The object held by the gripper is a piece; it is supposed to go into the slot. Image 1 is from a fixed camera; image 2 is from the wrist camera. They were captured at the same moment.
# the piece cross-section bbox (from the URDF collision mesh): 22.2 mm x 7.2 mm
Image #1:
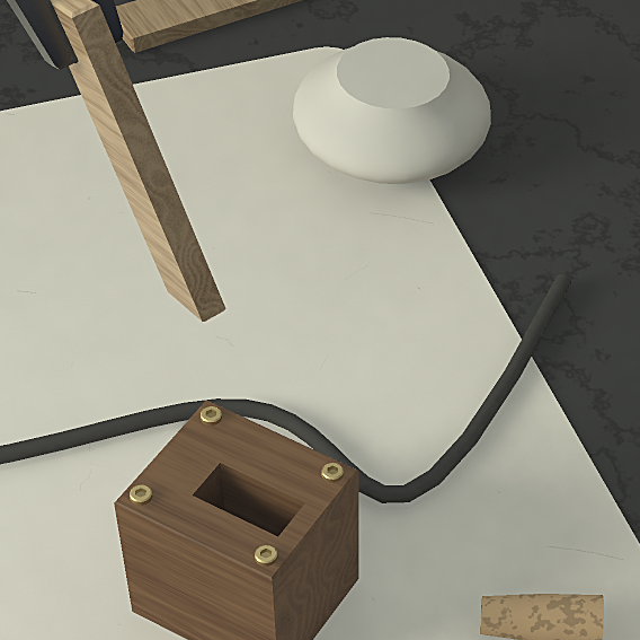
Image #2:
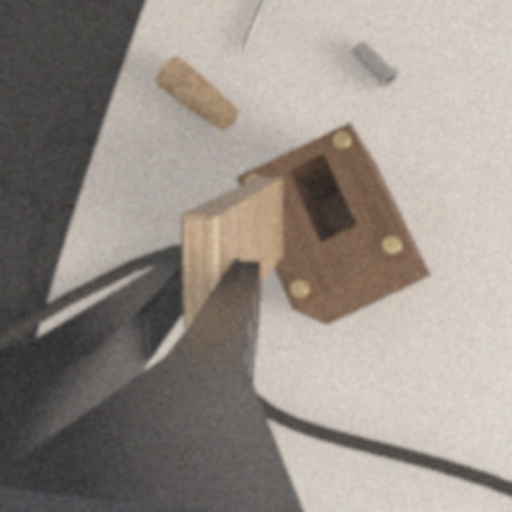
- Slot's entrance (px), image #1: [248, 499]
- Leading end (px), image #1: [197, 302]
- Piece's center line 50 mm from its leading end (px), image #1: [128, 141]
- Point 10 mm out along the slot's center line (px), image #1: [247, 477]
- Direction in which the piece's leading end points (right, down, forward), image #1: [0.22, 0.76, 0.61]
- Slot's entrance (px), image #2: [321, 197]
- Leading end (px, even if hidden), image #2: [270, 216]
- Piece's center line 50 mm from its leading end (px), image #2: [238, 242]
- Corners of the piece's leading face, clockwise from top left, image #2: [260, 180], [279, 180], [280, 252], [260, 252]
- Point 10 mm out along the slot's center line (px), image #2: [315, 190]
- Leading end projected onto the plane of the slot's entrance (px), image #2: [320, 254]
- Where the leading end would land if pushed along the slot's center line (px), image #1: [212, 453]
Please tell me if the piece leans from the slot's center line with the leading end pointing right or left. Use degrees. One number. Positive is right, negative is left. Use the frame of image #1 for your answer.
15
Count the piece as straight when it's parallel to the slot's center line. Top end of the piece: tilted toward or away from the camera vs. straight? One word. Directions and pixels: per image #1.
away
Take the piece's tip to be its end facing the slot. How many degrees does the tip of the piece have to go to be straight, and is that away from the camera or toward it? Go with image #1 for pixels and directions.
14°, away from the camera
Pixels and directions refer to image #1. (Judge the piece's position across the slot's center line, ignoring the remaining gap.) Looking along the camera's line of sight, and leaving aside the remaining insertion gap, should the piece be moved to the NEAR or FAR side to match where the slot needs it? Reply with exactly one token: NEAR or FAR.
NEAR
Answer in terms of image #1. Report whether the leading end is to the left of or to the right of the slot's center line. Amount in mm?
Left, 9.2 mm
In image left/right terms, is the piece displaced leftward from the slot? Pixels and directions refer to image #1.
Yes
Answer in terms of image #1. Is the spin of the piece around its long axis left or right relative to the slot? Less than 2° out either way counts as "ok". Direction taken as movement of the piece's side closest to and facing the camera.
Left
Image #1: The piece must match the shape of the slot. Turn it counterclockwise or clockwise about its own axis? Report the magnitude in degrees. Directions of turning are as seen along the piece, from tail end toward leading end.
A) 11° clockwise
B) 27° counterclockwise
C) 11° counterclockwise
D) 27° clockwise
B
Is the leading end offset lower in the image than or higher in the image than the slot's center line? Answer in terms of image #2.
Lower
